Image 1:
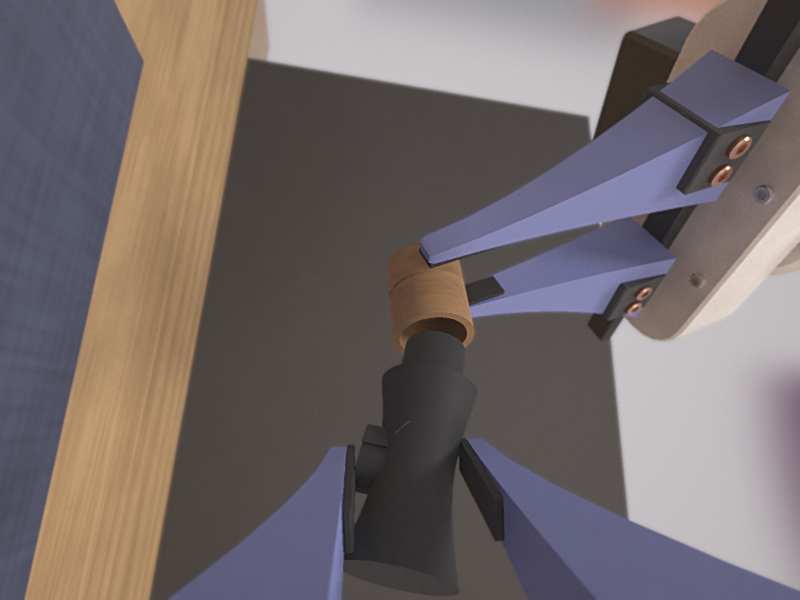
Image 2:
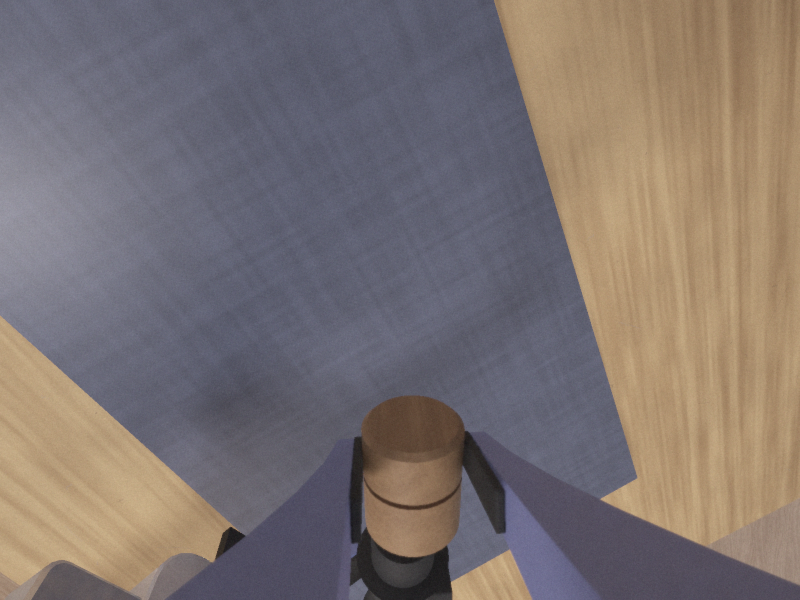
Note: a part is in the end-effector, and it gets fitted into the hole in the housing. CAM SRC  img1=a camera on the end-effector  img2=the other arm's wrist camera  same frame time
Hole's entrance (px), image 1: (433, 337)
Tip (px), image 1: (436, 348)
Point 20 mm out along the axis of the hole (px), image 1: (444, 414)
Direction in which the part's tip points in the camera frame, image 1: [0.19, -0.75, 0.63]
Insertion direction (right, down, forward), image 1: [-0.08, -0.77, 0.63]
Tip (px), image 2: (404, 530)
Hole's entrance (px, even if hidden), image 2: (412, 515)
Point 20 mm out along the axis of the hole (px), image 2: (411, 580)
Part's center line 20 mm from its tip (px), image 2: (401, 570)
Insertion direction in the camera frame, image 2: [-0.01, -0.92, -0.39]
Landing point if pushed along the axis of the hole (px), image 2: (404, 515)
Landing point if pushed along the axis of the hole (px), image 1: (433, 333)

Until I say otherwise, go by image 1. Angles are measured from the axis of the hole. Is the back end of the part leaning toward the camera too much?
Yes

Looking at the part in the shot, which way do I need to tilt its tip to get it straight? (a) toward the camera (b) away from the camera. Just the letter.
a

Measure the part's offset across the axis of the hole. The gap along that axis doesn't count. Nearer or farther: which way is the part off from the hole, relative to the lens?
Nearer

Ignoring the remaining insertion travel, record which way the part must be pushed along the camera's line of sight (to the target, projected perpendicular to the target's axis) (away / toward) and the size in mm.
Away, 1.7 mm

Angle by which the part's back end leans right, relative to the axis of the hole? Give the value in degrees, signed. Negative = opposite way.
-15

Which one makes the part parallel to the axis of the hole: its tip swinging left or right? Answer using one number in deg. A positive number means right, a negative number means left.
-15

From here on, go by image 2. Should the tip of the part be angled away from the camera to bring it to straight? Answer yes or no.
yes
